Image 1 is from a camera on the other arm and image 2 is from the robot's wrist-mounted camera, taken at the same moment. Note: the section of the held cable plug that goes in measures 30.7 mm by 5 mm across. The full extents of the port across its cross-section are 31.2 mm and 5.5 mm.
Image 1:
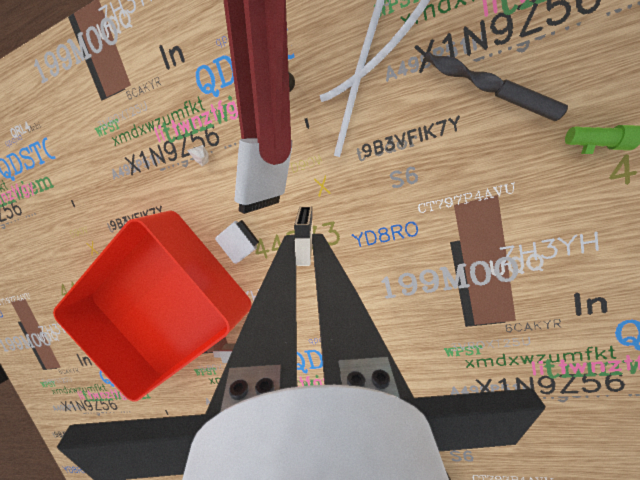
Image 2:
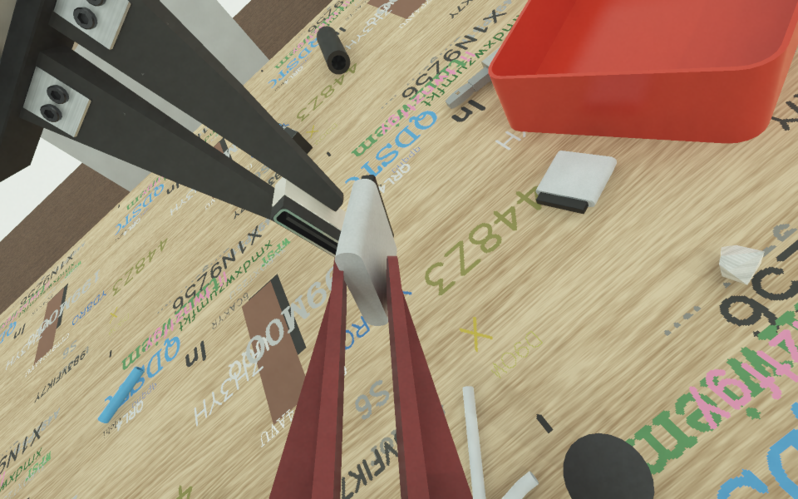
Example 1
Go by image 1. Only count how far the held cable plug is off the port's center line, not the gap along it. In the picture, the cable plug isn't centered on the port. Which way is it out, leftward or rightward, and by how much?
Leftward, 25 mm
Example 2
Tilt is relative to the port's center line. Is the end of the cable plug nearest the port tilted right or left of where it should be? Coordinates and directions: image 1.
left
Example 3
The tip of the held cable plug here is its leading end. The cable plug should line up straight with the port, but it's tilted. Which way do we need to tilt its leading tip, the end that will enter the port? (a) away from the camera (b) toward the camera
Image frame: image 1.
b
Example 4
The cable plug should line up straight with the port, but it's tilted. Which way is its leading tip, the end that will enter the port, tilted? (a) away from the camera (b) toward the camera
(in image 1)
a
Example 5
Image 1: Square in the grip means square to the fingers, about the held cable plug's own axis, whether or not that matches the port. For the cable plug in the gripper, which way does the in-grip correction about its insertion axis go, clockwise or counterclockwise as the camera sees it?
clockwise
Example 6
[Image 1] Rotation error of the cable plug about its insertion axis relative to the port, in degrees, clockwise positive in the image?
+31.2
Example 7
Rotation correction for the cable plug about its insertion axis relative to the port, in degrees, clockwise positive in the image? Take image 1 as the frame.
-31.2
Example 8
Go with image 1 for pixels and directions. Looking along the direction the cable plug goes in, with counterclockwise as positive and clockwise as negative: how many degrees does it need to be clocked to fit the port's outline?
31.2°
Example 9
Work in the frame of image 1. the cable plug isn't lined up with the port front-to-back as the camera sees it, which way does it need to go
forward, toward the camera
